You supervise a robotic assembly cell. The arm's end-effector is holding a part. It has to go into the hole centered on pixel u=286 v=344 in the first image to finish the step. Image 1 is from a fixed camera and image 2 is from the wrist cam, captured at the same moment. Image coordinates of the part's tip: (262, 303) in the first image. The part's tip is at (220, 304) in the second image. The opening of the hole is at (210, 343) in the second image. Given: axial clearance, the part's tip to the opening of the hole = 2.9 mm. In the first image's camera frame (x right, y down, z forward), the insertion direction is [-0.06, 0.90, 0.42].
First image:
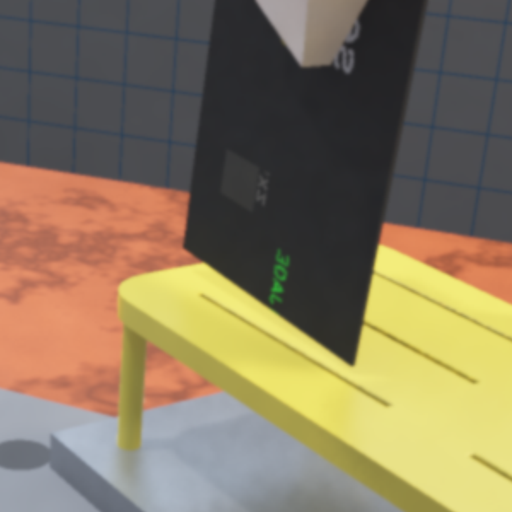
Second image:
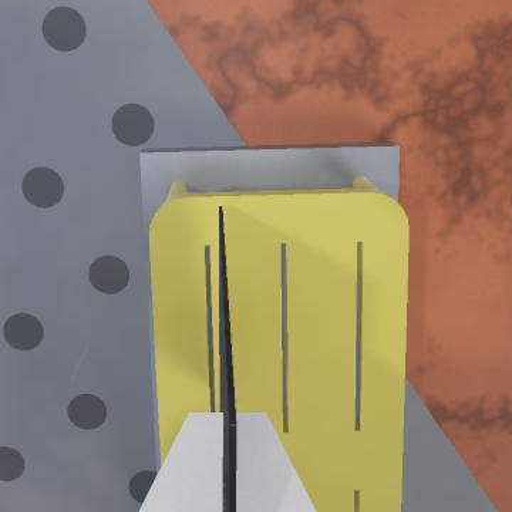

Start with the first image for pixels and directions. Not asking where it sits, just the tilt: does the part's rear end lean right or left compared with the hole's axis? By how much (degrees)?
Right, 3°

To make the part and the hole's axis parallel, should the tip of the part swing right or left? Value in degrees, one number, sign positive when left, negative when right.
-3

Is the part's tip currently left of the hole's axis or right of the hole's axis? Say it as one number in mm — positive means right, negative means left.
-5.2

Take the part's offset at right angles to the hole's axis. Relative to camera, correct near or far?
Near

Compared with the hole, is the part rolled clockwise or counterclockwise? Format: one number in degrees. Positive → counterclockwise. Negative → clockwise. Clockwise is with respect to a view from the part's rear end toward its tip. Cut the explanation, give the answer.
-2

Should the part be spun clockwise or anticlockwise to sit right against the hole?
anticlockwise

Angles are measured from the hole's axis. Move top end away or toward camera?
away

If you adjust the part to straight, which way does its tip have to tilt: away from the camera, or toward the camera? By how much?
Toward the camera, 2 degrees

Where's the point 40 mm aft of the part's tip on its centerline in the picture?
(296, 92)

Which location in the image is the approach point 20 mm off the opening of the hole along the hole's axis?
(298, 238)

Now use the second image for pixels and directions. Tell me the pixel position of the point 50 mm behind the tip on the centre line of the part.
(225, 428)

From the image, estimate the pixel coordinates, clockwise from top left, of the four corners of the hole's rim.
(204, 249), (209, 249), (215, 431), (210, 431)

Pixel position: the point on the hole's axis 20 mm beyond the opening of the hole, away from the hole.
(208, 381)

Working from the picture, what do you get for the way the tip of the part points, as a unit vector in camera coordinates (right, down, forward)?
[-0.03, -0.25, 0.97]

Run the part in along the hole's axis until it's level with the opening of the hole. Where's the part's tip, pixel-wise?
(221, 300)

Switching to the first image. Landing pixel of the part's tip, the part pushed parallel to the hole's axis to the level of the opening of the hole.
(260, 318)

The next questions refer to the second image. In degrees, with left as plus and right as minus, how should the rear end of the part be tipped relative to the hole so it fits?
+2°

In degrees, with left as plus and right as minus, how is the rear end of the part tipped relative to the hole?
-2°
